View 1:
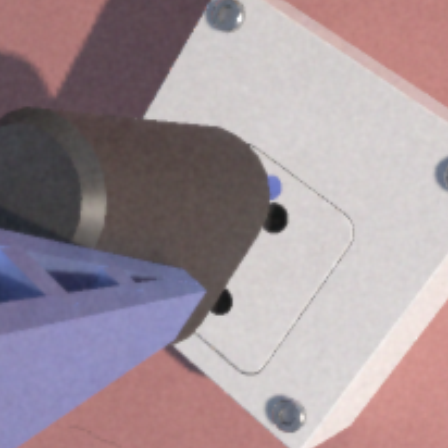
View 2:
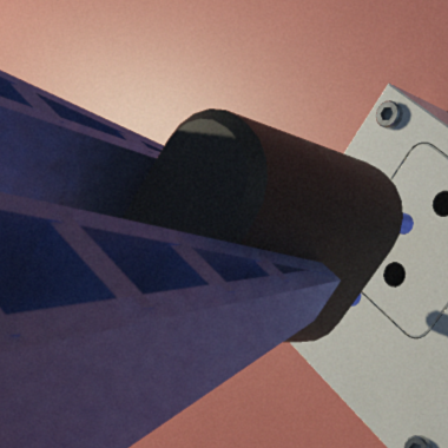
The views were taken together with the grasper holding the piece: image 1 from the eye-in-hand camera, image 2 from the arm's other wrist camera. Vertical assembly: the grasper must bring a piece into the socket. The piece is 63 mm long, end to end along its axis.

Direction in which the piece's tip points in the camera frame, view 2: [0.57, 0.07, 0.82]
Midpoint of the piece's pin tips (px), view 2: (378,260)
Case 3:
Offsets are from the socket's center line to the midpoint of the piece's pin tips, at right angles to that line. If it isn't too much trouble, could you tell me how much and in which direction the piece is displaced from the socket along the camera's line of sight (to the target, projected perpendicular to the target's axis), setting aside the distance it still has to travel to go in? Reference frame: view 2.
3.2 mm away from the camera
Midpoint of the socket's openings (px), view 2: (418,239)
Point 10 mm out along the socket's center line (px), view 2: (396,235)
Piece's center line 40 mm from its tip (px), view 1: (107,244)
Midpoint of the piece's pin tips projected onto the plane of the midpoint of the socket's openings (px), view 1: (265,231)
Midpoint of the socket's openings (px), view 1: (246,260)
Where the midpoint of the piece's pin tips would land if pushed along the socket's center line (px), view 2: (401,264)
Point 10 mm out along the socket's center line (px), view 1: (221,263)
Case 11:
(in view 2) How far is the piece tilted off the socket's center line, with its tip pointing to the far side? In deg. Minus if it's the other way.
2
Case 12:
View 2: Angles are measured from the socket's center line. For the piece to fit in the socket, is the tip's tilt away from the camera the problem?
Yes
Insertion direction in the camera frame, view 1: [0.52, -0.07, 0.85]
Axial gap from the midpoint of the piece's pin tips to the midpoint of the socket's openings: 9.7 mm
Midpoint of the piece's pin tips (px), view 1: (242,233)
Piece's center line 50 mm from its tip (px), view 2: (227,235)
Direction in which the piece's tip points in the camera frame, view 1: [0.55, -0.07, 0.83]
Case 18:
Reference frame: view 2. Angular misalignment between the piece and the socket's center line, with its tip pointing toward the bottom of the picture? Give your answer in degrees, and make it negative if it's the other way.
1
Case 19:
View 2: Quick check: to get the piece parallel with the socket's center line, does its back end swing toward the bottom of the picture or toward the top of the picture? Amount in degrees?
Down, 1°
